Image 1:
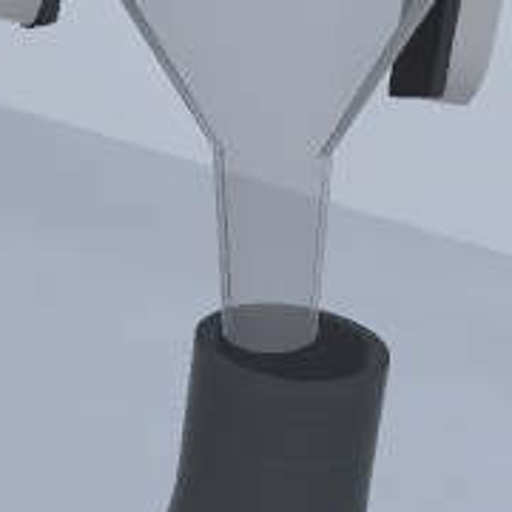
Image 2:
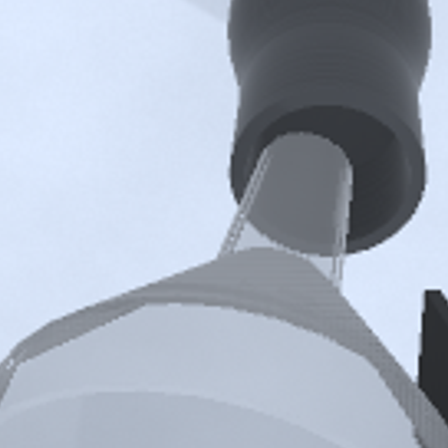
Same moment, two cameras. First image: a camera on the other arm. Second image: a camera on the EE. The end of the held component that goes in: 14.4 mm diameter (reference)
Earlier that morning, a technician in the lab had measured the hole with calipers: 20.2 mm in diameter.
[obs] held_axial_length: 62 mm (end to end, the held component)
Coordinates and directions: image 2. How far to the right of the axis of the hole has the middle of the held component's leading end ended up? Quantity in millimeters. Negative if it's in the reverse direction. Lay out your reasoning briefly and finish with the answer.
Tip at [305, 172], hole at [327, 176]
Gap along the axis ≈ 1.2 mm
Pushed straight in, it lands at [305, 167]
Its miss has a component of 22.5 px left
Scale that way ≈ 8.17 px/mm
Offset = 22.5 / 8.17 = 2.8 mm
Final answer: -2.8

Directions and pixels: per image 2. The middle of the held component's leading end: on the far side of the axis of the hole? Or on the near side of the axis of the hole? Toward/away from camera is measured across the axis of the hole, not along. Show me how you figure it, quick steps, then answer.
Image 2: tip at [305, 172], hole at [327, 176]
Image 1: tip at [270, 331], hole at [292, 344]
Let g be the gap along the axis, d the offset away from image 2's camera, and s the offset to the right in image 2
s ≈ -2.8 mm
In image 2 it looks -0.4 mm out along the axis: 0.54 g + 0.84 d + 0.01 s = -0.4
In image 1 it looks 1.2 mm out along the axis: 0.91 g - 0.39 d + 0.13 s = 1.2
Solving: g = 1.2 mm, d = -1.2 mm
Final answer: Near side

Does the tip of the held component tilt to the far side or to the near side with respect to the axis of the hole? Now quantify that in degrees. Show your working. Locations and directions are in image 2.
Tip at [305, 172]
30 mm back along its center line: [262, 334]
If it were straight, that would be at [296, 332]
The difference has a component of 5.0 px to the far side
At about 7.52 px/mm, that's 5.0 / 7.52 = 0.7 mm
Its tail end leans asin(0.7 / 30) = 1° that way, so its tip points to the near side
Final answer: 1° to the near side

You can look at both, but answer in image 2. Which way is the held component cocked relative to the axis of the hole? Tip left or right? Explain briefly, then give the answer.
Tip at [305, 172]
30 mm back along its center line: [262, 334]
If it were straight, that would be at [296, 332]
The difference has a component of 34.6 px left
At about 9.8 px/mm, that's 34.6 / 9.8 = 3.5 mm
Its tail end leans asin(3.5 / 30) = 7° that way, so its tip points right
Final answer: Right
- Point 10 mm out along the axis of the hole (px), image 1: [303, 269]
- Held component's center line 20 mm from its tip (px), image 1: [272, 182]
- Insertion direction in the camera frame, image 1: [-0.13, 0.93, 0.34]
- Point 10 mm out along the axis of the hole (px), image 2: [326, 223]
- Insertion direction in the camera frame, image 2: [0.13, -0.59, 0.80]
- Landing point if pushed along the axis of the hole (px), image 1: [268, 340]

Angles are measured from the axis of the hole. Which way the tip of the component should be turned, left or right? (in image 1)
It should be turned to the left.

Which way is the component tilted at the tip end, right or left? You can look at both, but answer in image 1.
Right

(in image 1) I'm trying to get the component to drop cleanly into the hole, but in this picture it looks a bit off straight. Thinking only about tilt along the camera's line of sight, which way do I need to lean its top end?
Away from the camera

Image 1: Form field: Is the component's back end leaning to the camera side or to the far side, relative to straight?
The back end leans 3° to the camera side.
